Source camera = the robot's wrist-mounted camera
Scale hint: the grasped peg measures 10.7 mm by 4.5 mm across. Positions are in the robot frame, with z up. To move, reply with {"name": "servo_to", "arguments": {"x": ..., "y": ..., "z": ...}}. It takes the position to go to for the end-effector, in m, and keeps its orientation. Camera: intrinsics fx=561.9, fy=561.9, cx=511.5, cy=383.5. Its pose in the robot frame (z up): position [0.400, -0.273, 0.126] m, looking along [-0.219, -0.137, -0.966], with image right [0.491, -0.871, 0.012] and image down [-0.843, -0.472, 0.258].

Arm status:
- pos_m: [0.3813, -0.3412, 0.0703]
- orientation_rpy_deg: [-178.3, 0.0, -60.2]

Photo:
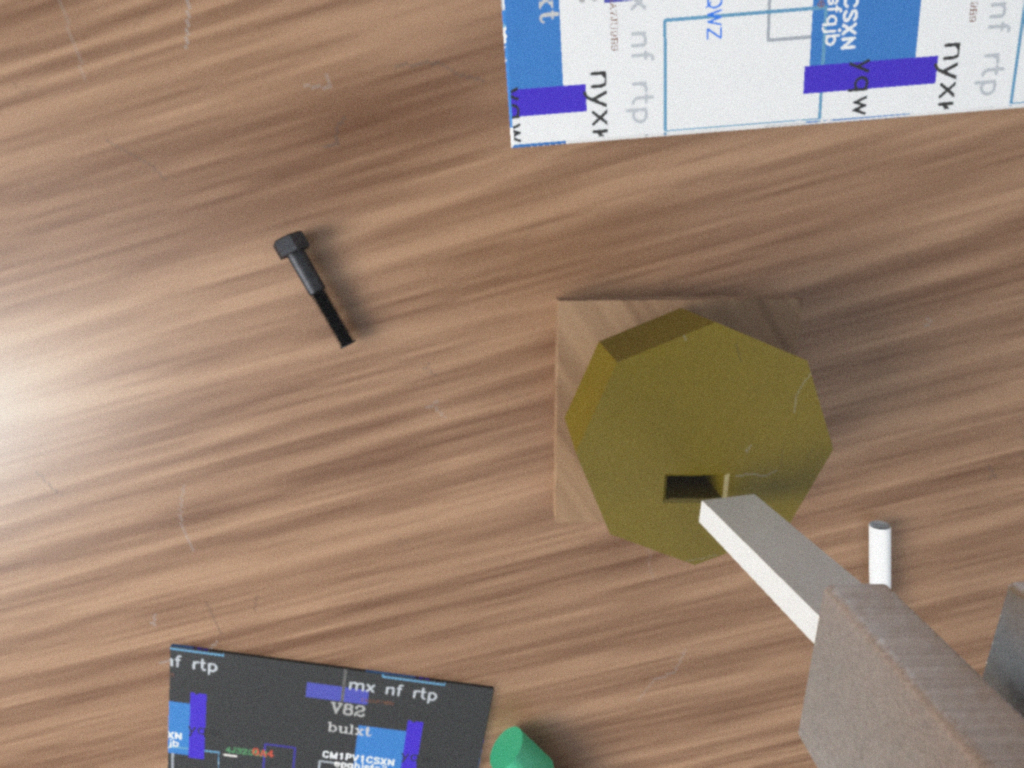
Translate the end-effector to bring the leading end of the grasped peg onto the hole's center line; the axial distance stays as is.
{"name": "servo_to", "arguments": {"x": 0.3807, "y": -0.3367, "z": 0.0703}}
